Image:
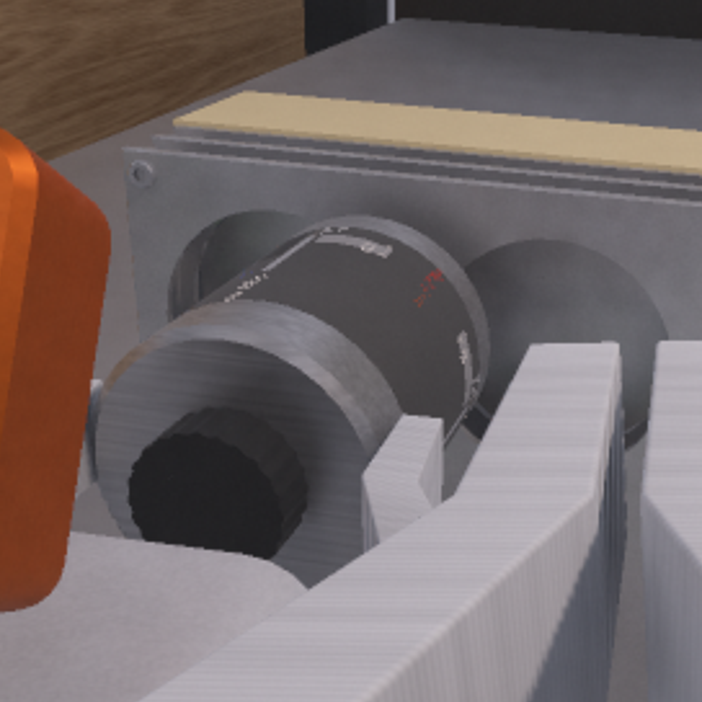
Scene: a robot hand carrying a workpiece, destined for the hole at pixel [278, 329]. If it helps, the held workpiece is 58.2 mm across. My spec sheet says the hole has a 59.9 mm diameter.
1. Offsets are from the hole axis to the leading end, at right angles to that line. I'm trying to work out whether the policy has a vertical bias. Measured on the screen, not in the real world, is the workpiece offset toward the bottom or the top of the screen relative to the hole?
Top
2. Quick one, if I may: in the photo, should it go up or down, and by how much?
Down, 4 mm
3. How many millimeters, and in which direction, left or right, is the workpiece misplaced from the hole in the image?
29 mm, right
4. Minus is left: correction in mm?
-29 mm
